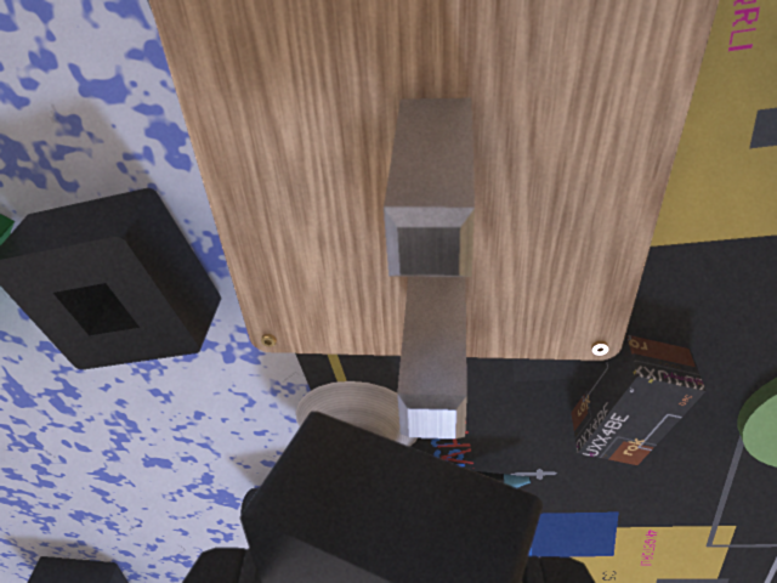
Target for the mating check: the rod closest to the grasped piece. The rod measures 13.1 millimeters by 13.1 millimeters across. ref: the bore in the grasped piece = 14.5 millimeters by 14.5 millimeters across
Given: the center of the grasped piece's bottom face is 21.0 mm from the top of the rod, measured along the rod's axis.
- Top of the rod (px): (431, 424)
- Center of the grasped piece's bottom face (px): (415, 512)
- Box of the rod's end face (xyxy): [407, 408, 455, 438]
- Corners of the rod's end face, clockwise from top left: (407, 408), (455, 410), (455, 438), (409, 437)
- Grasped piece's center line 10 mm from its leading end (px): (390, 568)
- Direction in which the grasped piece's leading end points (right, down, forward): [0.41, -0.62, 0.67]
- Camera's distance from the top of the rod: 12.4 cm
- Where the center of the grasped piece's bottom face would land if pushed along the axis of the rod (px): (421, 409)
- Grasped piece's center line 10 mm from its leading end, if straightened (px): (412, 573)
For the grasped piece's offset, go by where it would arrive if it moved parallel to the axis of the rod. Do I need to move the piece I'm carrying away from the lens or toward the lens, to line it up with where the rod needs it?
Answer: I need to move it away from the lens.
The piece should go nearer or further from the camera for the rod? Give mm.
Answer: Further, 4 mm.
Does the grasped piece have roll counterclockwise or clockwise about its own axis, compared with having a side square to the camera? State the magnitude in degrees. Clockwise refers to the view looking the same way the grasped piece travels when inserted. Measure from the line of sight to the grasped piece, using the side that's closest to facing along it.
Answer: 10° counterclockwise
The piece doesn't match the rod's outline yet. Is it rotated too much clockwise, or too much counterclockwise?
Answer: It's rotated too much clockwise.
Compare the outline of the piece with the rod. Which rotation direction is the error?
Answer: Clockwise
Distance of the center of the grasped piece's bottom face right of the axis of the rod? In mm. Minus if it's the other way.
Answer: -2
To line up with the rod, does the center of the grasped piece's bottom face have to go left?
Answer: No
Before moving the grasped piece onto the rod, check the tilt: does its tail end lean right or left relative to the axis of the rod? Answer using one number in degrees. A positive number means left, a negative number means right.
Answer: 20
